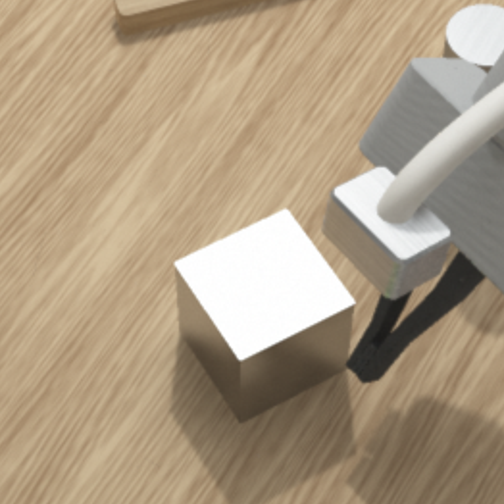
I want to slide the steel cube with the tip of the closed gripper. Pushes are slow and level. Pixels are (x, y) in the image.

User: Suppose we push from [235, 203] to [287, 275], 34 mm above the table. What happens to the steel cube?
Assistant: It slides, and turns clockwise by about 20° (seen from above).
